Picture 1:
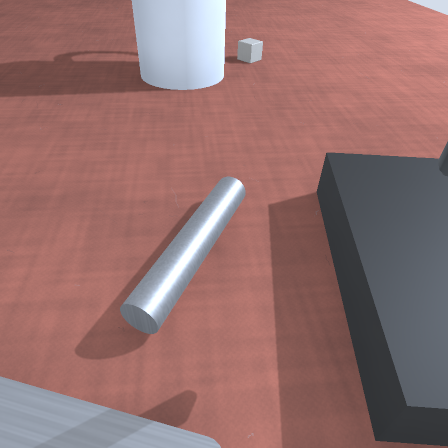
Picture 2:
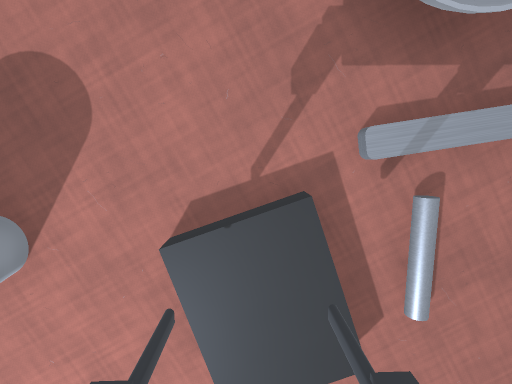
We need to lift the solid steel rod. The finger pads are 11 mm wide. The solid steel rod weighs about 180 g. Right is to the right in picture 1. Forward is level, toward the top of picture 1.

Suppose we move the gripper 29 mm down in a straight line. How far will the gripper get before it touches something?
All the way
